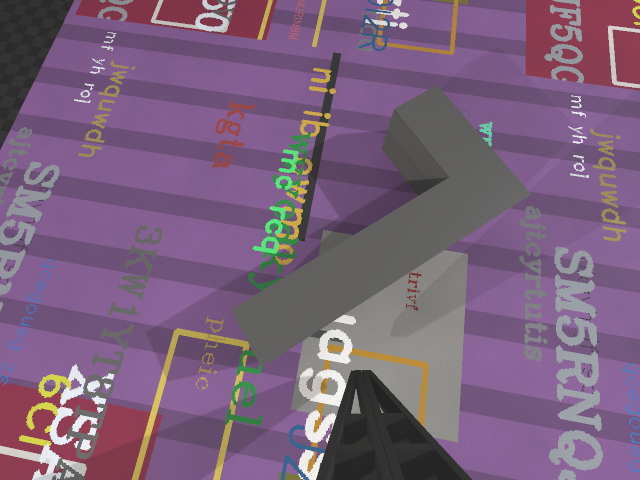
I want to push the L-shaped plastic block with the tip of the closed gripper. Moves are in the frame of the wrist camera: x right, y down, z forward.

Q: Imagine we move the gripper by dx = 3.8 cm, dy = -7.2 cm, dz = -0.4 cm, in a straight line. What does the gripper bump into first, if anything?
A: The L-shaped plastic block

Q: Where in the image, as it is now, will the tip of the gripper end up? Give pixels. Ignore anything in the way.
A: [468, 180]

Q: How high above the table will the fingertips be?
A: 3.5 cm
